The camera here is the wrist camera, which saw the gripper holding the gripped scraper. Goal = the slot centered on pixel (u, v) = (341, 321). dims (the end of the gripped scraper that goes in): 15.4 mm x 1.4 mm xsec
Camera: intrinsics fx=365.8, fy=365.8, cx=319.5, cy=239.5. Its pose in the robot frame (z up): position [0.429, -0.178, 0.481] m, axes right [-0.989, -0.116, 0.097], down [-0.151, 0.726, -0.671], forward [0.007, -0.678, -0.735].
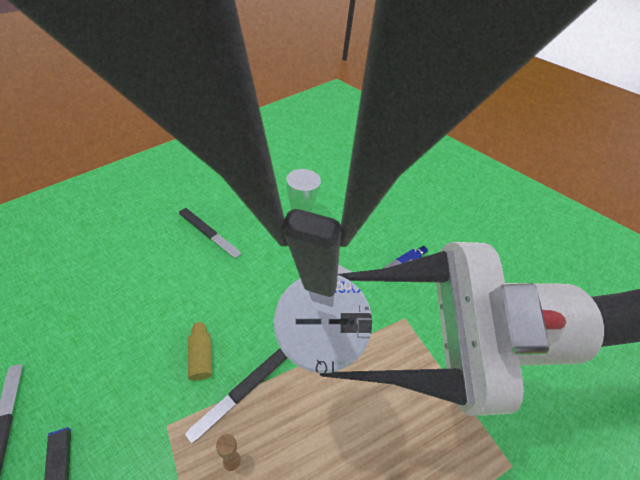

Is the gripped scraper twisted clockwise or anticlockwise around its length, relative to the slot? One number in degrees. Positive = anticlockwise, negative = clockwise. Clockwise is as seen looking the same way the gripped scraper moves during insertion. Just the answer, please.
-16
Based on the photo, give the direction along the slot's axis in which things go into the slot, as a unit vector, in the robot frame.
[-0.04, -0.41, -0.91]
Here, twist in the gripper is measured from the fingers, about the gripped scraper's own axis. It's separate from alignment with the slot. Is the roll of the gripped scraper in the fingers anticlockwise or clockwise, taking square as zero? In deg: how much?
Clockwise, 16°
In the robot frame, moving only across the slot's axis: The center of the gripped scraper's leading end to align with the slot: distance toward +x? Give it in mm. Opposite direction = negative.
-14
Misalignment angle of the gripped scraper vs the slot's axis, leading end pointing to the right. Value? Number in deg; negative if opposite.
+2
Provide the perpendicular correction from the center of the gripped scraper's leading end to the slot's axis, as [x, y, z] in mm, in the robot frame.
[-14.4, 8.3, -3.2]
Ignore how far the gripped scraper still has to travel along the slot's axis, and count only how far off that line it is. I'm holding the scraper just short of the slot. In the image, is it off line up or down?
up
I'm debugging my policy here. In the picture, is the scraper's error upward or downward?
Upward
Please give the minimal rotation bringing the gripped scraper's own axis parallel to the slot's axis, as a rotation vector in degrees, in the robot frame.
[0, -2, 1]
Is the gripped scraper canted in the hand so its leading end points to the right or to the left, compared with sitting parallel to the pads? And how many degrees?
Right, 2°
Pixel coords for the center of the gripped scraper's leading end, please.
[322, 303]
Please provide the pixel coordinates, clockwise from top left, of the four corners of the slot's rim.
[328, 319], [353, 319], [353, 324], [328, 324]
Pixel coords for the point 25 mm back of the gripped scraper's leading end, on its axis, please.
[321, 297]
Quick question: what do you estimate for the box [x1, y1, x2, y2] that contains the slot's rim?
[328, 319, 353, 324]
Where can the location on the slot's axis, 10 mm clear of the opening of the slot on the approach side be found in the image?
[341, 320]
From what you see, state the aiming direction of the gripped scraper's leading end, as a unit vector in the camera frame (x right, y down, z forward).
[0.03, 0.32, 0.95]
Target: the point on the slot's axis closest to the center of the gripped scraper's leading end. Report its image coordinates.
[342, 320]
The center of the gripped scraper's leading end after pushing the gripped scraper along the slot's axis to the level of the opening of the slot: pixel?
[322, 306]
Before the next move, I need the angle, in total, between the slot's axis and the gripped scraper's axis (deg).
2°
